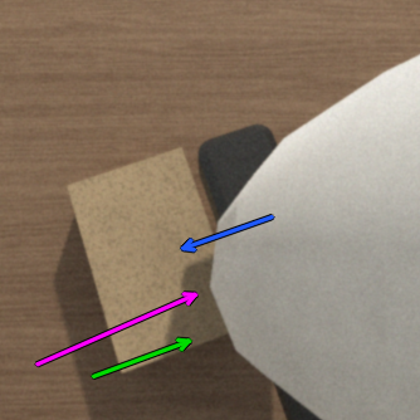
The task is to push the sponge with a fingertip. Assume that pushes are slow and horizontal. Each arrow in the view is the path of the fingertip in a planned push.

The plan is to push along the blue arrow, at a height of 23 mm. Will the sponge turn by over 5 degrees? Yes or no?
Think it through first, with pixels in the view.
The push goes from [271, 217] to [183, 248].
In the view, it goes mostly left.
The center of mass is at [156, 256].
The push's line passes through the center of mass.
Pushing left, through the center of mass, slides it with almost no turn.
Answer: No
